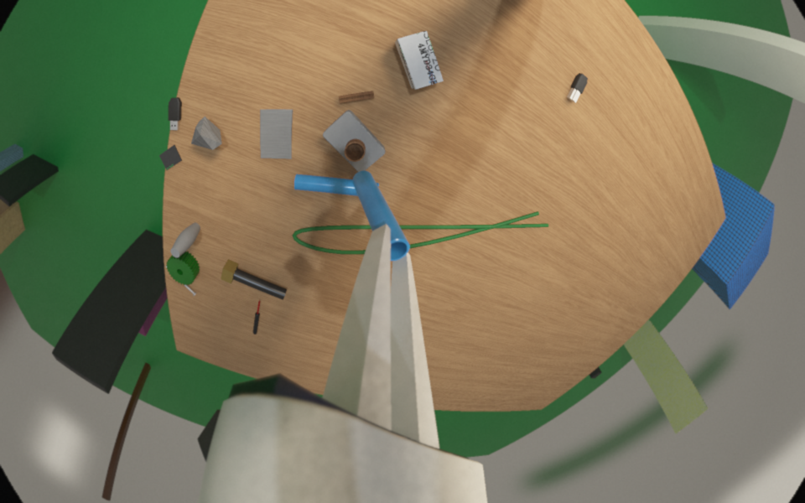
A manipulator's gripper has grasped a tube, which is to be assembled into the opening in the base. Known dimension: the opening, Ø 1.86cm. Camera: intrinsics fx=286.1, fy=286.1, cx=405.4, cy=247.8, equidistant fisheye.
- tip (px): (362, 179)
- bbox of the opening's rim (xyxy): [345, 143, 363, 160]
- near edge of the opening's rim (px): (355, 143)
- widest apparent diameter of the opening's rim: 18 px
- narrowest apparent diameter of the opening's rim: 17 px
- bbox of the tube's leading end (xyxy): [352, 170, 372, 188]
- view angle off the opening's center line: 15°
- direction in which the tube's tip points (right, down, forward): [-0.33, -0.64, 0.69]
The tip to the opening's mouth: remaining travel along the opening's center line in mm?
Hard to tell at this size: about 21 to 51 mm. A closer look would settle it.
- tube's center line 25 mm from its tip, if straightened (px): (362, 190)
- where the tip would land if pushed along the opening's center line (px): (363, 163)
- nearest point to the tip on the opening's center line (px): (352, 166)
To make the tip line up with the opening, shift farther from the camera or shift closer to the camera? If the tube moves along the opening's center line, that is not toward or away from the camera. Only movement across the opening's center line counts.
closer
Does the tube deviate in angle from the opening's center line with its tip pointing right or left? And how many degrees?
14° left
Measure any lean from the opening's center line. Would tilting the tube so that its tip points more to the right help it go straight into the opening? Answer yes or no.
yes
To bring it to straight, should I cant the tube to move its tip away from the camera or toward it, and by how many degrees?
Tip away from the camera, 5°
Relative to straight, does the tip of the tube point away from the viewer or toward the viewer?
toward
